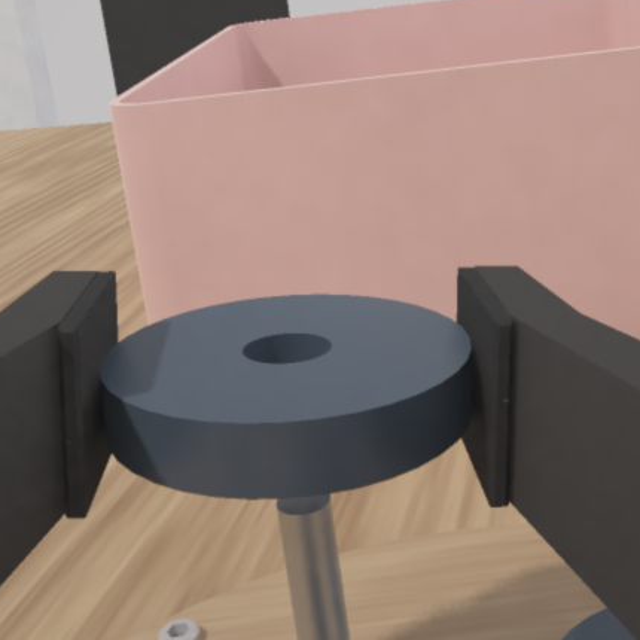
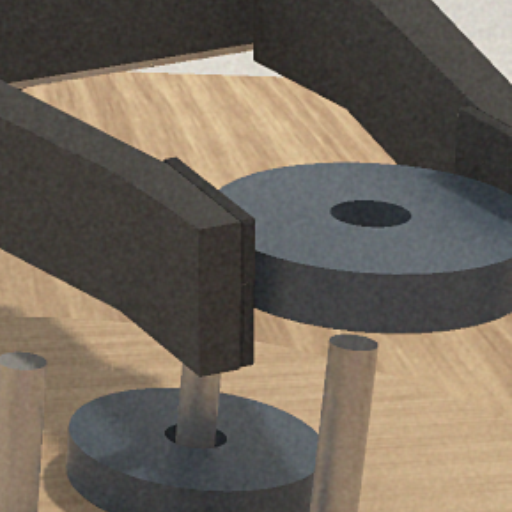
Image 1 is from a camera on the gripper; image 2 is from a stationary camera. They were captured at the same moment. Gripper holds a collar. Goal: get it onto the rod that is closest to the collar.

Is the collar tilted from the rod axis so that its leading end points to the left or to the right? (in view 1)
left
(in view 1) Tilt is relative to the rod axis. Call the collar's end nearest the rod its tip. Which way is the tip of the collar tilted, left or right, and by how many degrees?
Left, 4.4 degrees
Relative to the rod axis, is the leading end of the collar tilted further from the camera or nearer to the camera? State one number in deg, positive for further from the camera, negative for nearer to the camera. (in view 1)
-2.4
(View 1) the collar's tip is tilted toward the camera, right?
yes
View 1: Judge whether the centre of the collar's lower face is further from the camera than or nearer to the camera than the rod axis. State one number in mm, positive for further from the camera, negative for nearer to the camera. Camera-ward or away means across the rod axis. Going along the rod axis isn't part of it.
1
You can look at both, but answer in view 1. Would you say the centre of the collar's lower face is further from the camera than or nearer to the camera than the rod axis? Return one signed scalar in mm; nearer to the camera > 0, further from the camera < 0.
-1
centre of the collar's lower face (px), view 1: (291, 413)
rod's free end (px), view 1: (303, 500)
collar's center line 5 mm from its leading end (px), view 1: (288, 372)
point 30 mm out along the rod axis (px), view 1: (267, 257)
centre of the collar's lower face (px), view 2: (366, 270)
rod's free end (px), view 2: (353, 342)
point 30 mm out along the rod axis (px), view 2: (379, 126)
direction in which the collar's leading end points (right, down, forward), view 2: [0.05, 0.93, 0.36]
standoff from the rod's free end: 11 mm
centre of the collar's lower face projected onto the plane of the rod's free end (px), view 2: (357, 345)
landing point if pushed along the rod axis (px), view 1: (303, 495)
